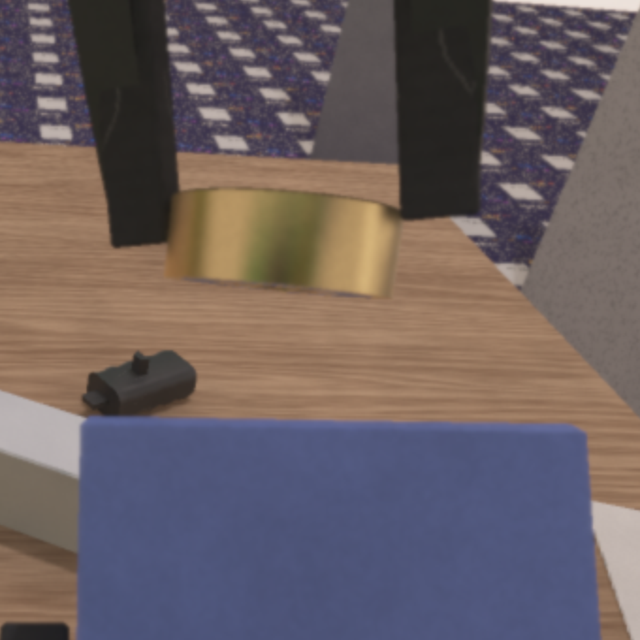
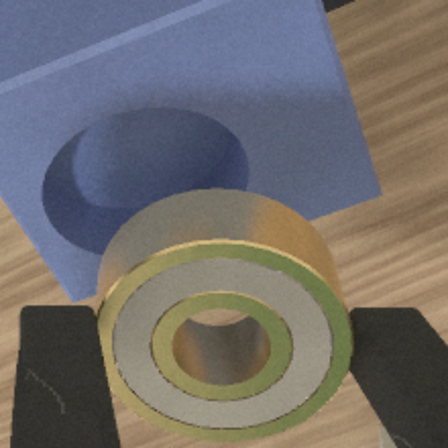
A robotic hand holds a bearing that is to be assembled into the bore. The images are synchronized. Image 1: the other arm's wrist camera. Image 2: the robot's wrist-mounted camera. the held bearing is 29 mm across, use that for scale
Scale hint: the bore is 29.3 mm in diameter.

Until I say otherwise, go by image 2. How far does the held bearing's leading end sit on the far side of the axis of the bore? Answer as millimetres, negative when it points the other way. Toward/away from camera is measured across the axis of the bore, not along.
-1
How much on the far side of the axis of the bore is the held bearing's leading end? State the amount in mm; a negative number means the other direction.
-1
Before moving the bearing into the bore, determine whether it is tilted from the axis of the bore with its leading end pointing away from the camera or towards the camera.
Away
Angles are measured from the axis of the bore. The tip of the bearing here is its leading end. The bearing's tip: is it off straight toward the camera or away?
Away, by 15°.
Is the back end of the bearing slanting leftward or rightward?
It slants leftward.
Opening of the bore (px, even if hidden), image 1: (321, 449)
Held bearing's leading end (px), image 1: (274, 288)
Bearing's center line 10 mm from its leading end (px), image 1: (285, 209)
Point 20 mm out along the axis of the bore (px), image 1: (317, 296)
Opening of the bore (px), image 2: (145, 187)
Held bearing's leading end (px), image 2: (216, 289)
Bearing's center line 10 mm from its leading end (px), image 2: (220, 344)
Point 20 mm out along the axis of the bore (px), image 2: (173, 300)
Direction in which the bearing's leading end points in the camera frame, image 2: [0.13, -0.43, 0.89]
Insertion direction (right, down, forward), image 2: [-0.07, -0.62, 0.79]
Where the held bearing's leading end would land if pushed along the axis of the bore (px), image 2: (181, 172)
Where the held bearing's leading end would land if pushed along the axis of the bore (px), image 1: (277, 448)
